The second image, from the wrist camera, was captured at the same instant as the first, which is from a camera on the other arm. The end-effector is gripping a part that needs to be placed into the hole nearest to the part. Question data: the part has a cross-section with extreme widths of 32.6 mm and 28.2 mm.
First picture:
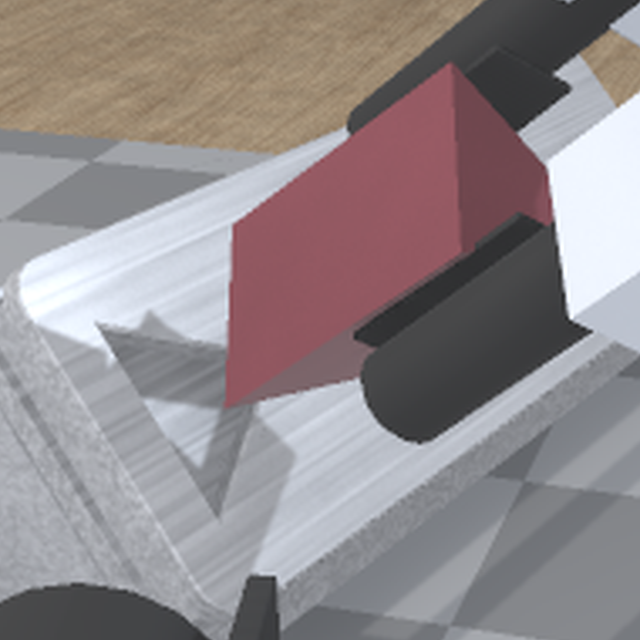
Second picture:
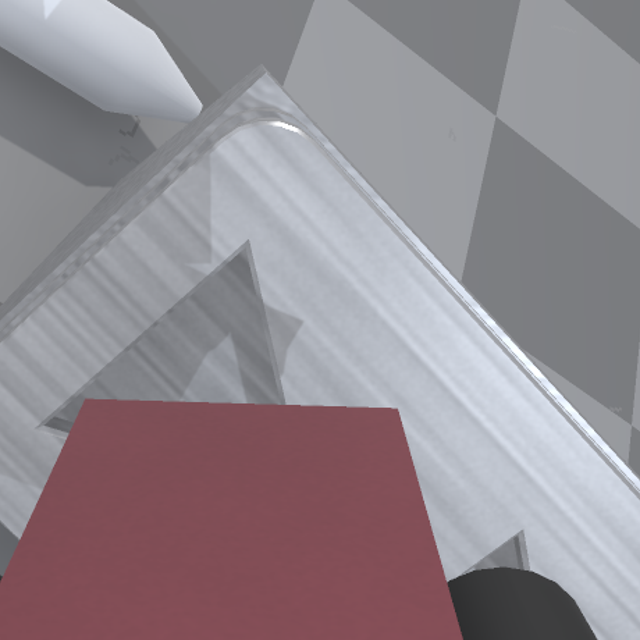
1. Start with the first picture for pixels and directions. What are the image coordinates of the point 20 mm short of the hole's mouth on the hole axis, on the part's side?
[278, 337]

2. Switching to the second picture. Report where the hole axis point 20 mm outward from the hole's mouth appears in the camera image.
[191, 473]

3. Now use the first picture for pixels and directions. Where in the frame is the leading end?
[277, 335]

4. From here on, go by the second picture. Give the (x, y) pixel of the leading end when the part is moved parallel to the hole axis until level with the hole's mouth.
[236, 427]

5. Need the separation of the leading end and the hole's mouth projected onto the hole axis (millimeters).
14.9 mm

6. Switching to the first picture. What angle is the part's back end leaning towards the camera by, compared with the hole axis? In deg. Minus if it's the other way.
2

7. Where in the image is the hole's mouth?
[199, 398]

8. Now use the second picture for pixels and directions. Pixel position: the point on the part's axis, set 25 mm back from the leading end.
[226, 626]

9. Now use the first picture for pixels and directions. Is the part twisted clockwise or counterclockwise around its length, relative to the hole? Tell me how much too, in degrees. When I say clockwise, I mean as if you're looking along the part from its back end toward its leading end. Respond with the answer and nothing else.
Clockwise, 42°

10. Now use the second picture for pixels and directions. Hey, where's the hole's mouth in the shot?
[196, 397]

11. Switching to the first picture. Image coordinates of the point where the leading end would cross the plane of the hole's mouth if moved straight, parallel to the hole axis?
[219, 379]

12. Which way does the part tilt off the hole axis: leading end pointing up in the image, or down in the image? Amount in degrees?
Up, 2°

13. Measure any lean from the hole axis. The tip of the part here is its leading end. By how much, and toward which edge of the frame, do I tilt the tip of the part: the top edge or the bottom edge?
2° toward the bottom edge

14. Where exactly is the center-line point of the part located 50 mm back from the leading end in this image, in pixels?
[501, 182]

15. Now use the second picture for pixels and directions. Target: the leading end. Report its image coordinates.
[238, 484]

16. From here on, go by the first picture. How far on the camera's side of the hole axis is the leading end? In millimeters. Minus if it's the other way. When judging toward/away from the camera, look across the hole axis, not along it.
-6.1

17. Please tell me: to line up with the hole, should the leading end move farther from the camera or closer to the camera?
Closer

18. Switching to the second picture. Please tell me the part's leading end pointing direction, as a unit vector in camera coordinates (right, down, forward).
[0.14, -0.27, 0.95]

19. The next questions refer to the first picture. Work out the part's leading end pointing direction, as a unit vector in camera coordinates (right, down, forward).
[-0.66, 0.51, 0.55]
